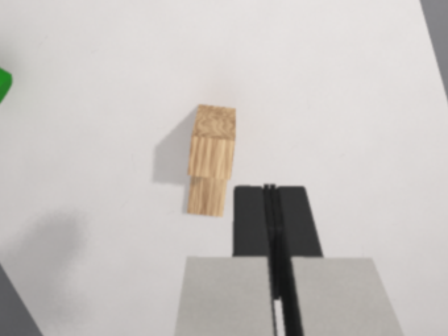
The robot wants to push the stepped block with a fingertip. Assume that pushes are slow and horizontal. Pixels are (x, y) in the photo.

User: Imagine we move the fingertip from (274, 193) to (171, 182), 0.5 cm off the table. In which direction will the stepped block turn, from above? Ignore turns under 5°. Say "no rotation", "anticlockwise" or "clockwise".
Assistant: clockwise
